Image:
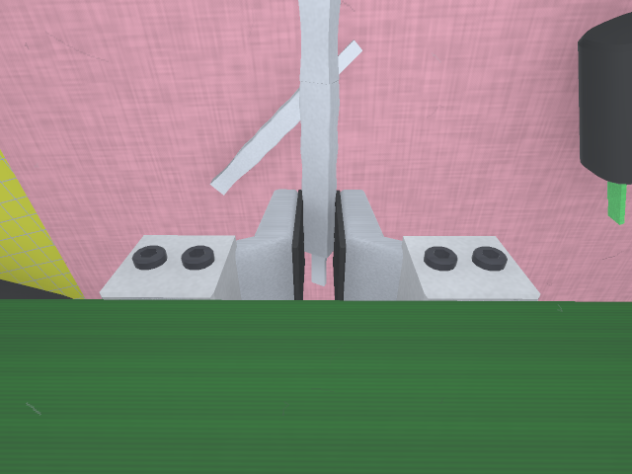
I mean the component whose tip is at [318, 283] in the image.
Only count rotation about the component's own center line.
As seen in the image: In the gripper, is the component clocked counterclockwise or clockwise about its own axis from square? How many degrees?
Clockwise, 27°
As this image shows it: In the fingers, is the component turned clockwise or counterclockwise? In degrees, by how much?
Clockwise, 27°
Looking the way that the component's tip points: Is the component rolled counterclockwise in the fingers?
No
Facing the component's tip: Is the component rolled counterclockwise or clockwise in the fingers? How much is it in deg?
Counterclockwise, 27°
